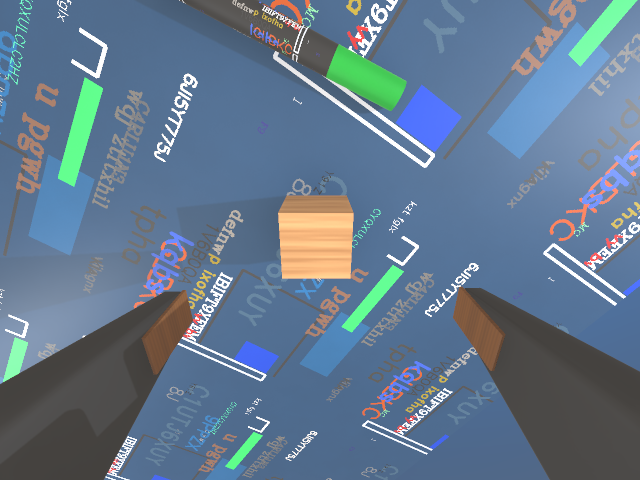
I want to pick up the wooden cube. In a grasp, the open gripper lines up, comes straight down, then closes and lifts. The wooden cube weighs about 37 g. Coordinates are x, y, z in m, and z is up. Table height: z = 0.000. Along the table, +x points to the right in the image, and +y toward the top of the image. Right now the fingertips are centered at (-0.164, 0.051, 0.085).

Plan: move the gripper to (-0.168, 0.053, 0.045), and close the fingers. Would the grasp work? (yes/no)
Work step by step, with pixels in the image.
Open fingertips: (216, 257) and (414, 255)
Their height above the table: 0.045 m
Way in: clear.
Between the pads: nothing. They close 0.005 m short of it.
Answer: no
